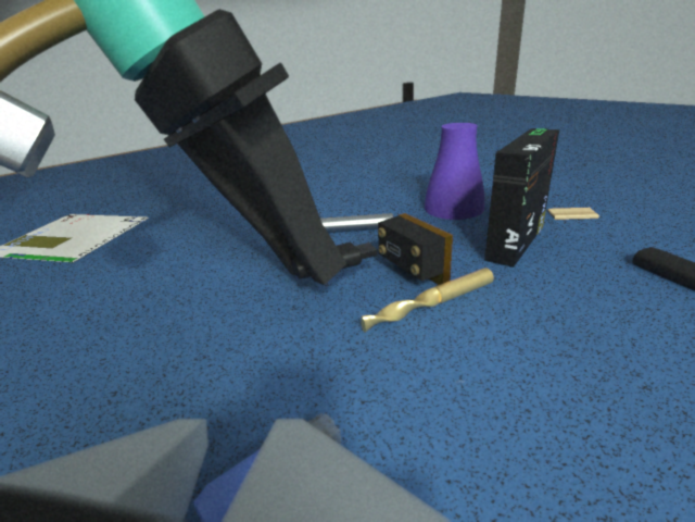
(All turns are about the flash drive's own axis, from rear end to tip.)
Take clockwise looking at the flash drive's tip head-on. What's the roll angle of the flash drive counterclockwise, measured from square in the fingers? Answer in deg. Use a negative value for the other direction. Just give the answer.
14
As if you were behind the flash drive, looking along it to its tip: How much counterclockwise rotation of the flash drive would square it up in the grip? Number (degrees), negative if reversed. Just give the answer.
14
